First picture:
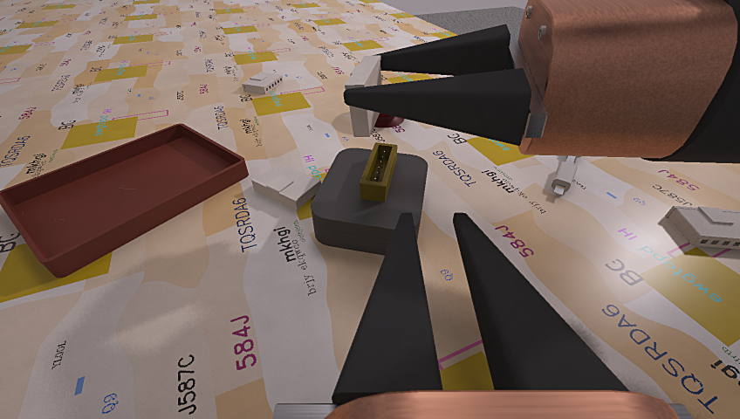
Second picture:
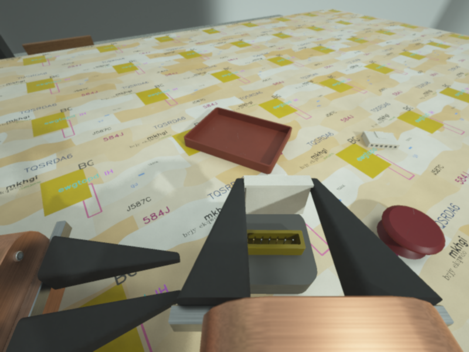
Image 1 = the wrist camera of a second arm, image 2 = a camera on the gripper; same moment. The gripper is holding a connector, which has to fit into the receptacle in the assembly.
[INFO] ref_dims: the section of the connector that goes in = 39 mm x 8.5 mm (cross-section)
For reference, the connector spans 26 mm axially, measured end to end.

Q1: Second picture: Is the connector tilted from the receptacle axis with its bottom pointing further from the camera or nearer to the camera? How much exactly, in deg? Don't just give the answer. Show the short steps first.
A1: Bottom at (272, 209)
20 mm back along its center line: (276, 188)
If it were straight, that would be at (277, 190)
The difference has a component of 2.4 px further from the camera
At about 1.22 px/mm, that's 2.4 / 1.22 = 2.0 mm
Its upper end leans asin(2.0 / 20) = 6° that way, so its bottom points nearer to the camera
=> 6 degrees nearer
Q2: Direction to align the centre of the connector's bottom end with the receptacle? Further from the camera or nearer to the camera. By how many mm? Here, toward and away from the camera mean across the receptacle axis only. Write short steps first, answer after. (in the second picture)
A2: The second picture: bottom at (272, 209), receptacle at (273, 238)
The first picture: bottom at (369, 119), receptacle at (380, 162)
Let g be the gap along the axis, d the offset away from the second picture's camera, and s the offset to the right in the second picture
s ≈ -5.8 mm
In the second picture it looks 17.9 mm out along the axis: 0.49 g + 0.87 d + 0.03 s = 17.9
In the first picture it looks 22.7 mm out along the axis: 0.83 g + 0.27 d + 0.48 s = 22.7
Solving: g = 29.3 mm, d = 4.3 mm
=> 4.3 mm nearer
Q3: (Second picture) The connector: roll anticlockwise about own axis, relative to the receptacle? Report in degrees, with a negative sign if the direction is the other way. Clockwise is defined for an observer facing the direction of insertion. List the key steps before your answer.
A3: Across its bottom, its midline runs from (244, 209) to (301, 209)
Matched to the receptacle, that would run from (244, 209) to (301, 209)
So it's rolled about 0°
=> 0
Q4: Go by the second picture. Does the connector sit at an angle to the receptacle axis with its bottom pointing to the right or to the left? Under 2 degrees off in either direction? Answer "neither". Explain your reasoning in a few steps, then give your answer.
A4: Bottom at (272, 209)
20 mm back along its center line: (276, 188)
If it were straight, that would be at (277, 190)
The difference has a component of 1.7 px to the left
At about 1.66 px/mm, that's 1.7 / 1.66 = 1.0 mm
Its upper end leans asin(1.0 / 20) = 3° that way, so its bottom points to the right
=> right
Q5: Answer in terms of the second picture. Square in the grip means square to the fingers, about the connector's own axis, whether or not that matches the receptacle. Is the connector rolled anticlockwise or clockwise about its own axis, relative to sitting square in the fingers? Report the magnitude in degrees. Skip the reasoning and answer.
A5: 0 degrees
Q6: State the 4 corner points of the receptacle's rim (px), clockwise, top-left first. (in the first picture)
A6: (378, 144), (392, 146), (381, 182), (365, 180)
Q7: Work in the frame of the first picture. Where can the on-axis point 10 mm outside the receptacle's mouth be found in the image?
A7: (380, 147)
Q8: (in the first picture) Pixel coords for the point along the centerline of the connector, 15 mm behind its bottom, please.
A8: (366, 91)
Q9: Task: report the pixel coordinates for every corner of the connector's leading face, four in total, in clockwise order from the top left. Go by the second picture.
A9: (243, 204), (300, 204), (303, 214), (244, 214)
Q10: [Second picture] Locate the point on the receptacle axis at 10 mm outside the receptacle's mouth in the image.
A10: (275, 231)
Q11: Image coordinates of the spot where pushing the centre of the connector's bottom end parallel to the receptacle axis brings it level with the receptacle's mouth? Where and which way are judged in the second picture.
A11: (267, 231)
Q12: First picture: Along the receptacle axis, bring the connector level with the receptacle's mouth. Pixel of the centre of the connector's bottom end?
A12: (369, 164)
